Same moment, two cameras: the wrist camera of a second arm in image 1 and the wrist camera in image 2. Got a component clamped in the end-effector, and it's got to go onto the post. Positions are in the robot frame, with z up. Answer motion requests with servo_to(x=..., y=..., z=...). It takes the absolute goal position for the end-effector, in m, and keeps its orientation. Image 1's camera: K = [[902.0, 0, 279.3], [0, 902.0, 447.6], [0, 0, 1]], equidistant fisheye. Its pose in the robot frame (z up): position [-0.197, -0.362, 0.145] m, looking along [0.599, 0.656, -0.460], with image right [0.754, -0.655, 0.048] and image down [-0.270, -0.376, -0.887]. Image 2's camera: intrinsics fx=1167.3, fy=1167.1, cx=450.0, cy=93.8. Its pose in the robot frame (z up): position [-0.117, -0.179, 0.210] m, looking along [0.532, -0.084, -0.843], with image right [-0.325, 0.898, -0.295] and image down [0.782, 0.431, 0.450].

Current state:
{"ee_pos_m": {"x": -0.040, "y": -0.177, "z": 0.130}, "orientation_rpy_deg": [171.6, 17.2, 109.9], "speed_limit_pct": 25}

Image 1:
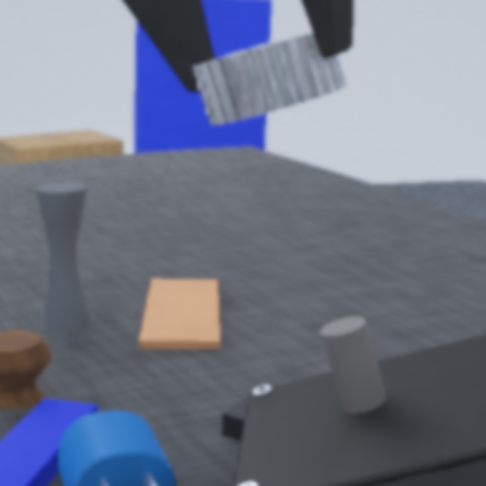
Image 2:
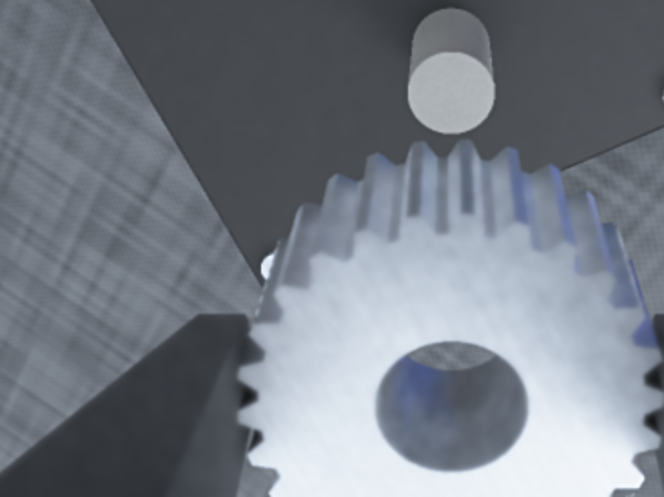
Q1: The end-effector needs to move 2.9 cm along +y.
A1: servo_to(x=-0.040, y=-0.148, z=0.130)

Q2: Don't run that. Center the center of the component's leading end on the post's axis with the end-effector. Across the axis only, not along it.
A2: servo_to(x=-0.040, y=-0.177, z=0.130)
